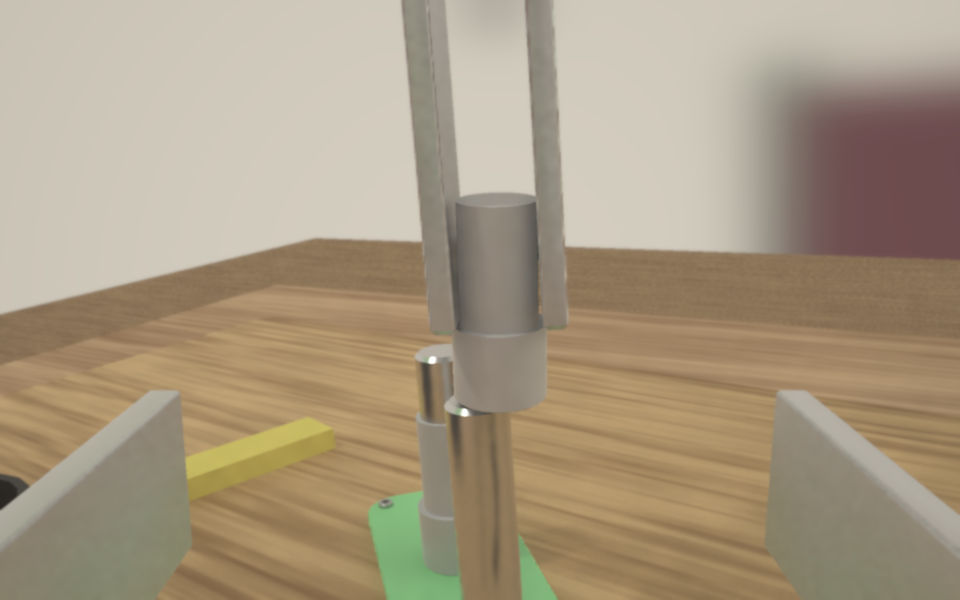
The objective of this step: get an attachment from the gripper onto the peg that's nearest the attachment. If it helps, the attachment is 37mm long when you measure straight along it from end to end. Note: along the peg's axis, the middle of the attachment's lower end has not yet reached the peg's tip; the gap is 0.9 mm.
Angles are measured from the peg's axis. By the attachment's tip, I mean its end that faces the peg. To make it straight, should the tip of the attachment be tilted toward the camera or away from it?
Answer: The tip should be tilted 4° toward the camera.

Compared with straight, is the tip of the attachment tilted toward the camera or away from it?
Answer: The tip is tilted 4° away from the camera.

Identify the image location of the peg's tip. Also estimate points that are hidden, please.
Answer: (476, 399)

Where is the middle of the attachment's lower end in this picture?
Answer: (500, 393)

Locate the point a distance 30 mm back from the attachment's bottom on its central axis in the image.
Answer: (497, 240)

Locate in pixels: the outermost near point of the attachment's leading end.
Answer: (502, 413)

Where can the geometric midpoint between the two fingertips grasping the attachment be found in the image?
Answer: (502, 316)

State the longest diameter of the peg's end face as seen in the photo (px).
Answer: 55 px

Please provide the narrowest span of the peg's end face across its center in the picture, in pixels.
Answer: 19 px

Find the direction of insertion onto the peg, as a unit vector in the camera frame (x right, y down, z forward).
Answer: [0.07, 0.97, 0.23]

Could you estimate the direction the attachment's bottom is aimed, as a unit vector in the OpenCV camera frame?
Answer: [0.03, 0.95, 0.30]

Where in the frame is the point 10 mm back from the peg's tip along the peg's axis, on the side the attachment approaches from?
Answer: (472, 349)

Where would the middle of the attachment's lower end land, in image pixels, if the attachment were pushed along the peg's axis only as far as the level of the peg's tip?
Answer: (500, 398)
